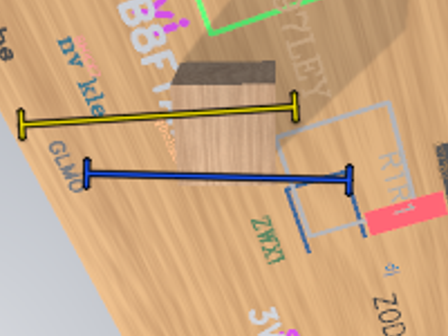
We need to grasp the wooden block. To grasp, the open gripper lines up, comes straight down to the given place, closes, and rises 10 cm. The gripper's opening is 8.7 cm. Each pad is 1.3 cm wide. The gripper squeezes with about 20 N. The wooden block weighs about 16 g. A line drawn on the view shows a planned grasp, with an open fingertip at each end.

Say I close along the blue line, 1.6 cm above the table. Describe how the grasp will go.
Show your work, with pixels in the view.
Open fingertips: (86, 173) and (349, 180)
Way in: clear.
The fingers overlap it by 1.0 cm from their tips.
Width at the pads: 3.1 cm
Once gripped, the pads press on it head-on.
Weight: about 16 g
Center of mass: (227, 122), 1.5 cm horizontally from the middle of where it's gripped
The pads can hold that.
Answer: It's held firmly, and lifts cleanly.
